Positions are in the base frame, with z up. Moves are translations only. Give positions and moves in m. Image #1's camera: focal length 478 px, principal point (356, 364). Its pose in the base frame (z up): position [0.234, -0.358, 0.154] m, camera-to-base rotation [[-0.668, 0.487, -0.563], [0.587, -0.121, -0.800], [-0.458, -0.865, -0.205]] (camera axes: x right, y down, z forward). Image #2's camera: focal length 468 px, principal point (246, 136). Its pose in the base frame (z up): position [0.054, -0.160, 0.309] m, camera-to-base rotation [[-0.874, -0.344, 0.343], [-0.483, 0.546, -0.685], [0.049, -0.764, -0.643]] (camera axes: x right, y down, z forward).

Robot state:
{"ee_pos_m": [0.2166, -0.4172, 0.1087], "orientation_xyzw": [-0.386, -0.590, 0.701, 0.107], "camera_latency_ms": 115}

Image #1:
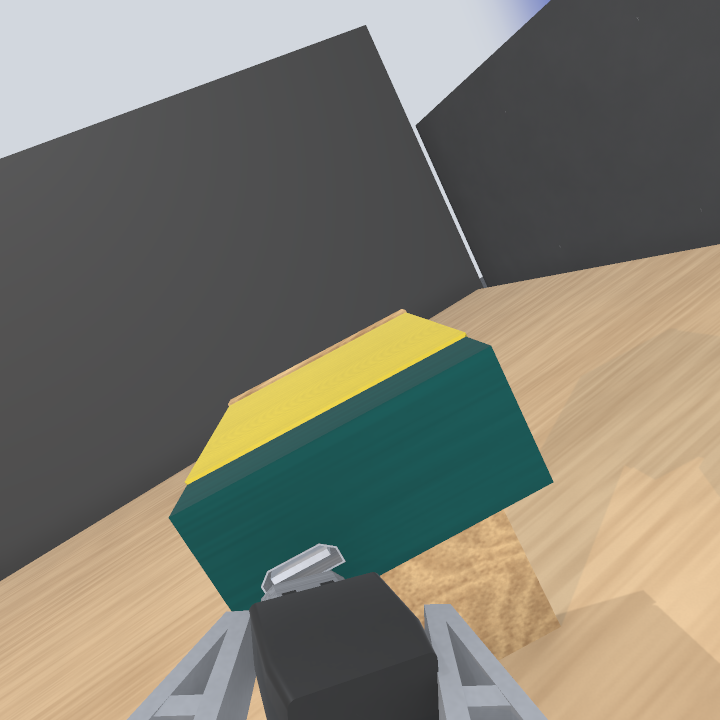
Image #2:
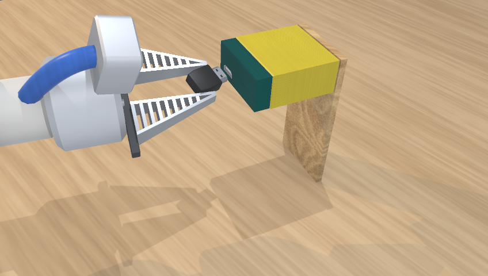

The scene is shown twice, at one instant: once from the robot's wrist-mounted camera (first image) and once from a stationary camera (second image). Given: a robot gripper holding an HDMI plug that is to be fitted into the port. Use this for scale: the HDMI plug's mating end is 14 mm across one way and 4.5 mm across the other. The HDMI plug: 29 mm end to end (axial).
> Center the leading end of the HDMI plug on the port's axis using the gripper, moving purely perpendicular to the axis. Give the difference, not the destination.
[0.0001, -0.0001, 0.0008]
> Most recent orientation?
[-0.386, -0.590, 0.701, 0.107]
